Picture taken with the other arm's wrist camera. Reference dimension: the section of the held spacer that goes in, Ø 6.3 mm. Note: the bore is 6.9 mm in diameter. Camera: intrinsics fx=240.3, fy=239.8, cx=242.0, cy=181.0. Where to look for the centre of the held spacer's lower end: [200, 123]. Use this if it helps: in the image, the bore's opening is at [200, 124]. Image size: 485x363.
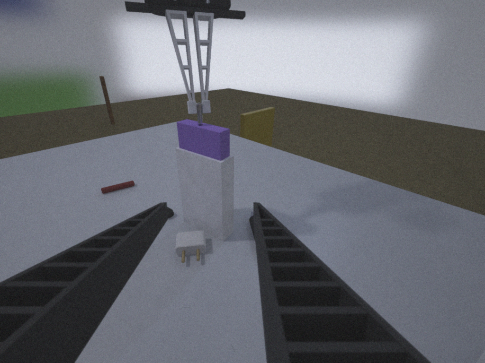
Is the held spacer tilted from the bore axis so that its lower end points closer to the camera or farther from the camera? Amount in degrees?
Unclear from this view: probably between 13.0 deg closer and 31.0 deg farther. I'd look again from closer, or from another side.

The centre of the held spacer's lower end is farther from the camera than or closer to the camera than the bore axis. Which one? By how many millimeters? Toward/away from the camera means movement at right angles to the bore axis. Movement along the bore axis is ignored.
Unclear from this view: probably between 4.0 mm closer and 15.0 mm farther. A closer look or another angle would help.
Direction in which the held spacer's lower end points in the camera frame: [-0.03, 0.87, 0.48]
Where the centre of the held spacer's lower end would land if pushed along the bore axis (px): [200, 124]
